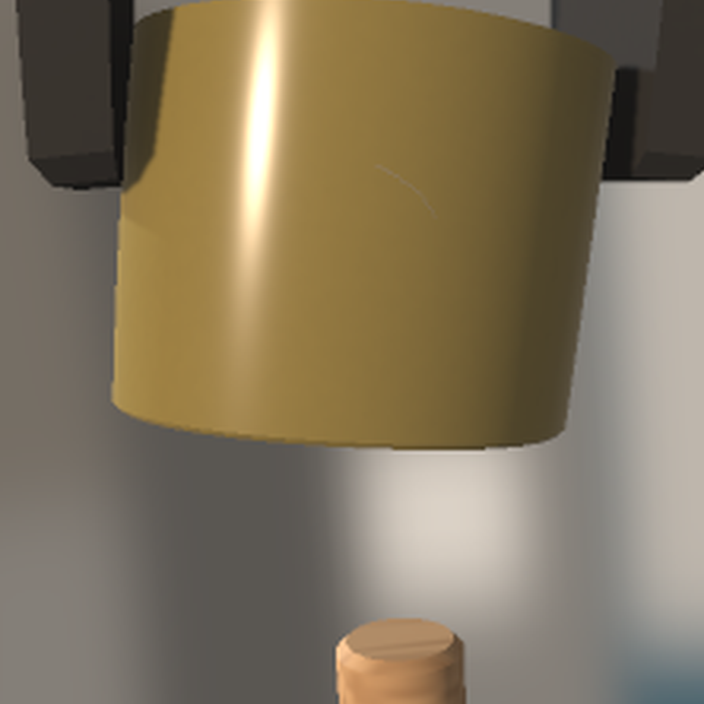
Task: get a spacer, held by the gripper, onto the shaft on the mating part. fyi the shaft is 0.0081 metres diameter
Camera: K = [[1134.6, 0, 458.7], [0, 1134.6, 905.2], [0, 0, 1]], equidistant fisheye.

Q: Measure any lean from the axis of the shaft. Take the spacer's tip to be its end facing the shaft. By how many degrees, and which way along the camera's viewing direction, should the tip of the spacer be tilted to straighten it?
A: 3° away from the camera

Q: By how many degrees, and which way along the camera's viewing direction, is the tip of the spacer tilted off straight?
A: 3° toward the camera

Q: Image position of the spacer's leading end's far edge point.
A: (341, 376)

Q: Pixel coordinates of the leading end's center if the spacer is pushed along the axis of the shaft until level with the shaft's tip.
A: (352, 638)

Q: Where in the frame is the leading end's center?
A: (339, 405)

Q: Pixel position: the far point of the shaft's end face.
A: (397, 618)

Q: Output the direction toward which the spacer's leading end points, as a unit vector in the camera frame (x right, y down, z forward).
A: [-0.11, 0.82, 0.56]

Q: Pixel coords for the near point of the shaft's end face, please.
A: (401, 660)

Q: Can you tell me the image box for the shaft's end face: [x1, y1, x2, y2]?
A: [346, 618, 453, 660]

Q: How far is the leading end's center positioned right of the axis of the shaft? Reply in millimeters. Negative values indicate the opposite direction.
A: -3.0

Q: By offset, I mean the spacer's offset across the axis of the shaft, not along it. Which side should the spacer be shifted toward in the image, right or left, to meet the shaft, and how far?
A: Right, 3.0 mm

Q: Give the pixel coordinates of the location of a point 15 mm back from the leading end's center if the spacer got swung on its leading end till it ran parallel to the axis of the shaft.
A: (328, 150)

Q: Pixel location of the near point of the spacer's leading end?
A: (337, 448)

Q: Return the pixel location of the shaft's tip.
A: (399, 638)

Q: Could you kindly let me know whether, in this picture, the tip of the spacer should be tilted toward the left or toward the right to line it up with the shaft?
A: The tip should be tilted toward the right.

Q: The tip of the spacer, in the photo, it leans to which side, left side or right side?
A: left

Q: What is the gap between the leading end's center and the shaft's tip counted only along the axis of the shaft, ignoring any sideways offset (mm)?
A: 15.0
